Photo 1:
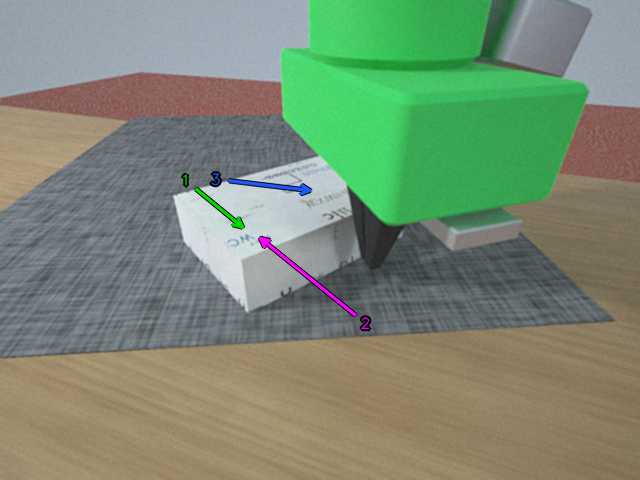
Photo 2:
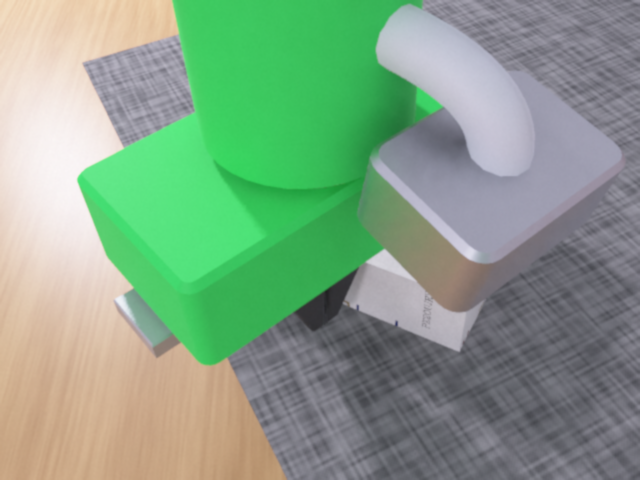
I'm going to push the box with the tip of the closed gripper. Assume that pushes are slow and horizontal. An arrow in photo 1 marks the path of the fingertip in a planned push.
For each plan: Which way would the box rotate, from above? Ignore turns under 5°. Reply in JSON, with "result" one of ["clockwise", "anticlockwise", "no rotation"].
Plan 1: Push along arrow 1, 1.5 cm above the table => {"result": "anticlockwise"}
